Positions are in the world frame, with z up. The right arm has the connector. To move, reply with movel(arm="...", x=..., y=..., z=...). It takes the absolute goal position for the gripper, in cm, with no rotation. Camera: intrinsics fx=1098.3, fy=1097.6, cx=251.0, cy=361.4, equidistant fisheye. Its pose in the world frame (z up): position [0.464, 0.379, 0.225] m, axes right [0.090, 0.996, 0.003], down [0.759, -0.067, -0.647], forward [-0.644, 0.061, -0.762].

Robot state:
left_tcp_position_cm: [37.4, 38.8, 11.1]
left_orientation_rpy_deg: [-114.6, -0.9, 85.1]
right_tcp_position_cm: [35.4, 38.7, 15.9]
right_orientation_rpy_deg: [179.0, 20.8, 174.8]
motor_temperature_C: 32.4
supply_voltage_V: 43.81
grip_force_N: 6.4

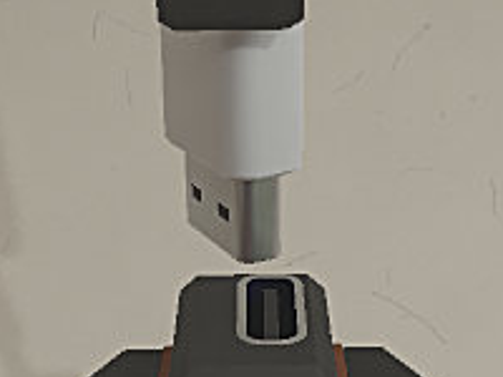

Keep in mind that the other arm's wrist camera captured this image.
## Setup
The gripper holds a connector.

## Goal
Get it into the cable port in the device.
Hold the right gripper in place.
movel(arm="right", x=35.4, y=38.7, z=15.9)

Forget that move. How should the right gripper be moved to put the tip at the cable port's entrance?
movel(arm="right", x=36.0, y=39.1, z=15.2)
